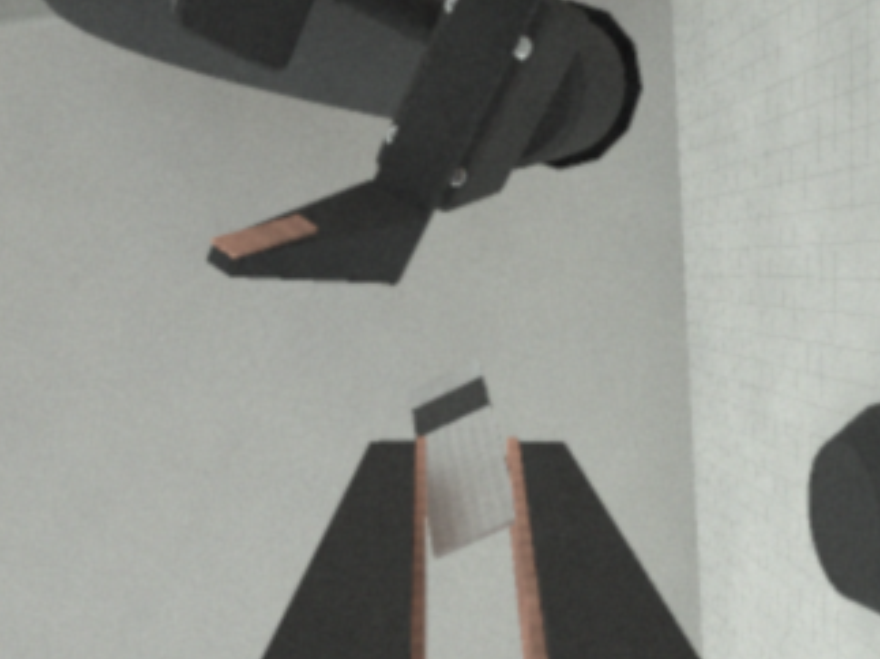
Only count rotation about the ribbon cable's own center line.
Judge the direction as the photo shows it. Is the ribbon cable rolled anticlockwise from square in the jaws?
yes

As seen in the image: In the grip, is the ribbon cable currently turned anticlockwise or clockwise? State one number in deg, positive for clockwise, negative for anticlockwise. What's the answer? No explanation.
-26
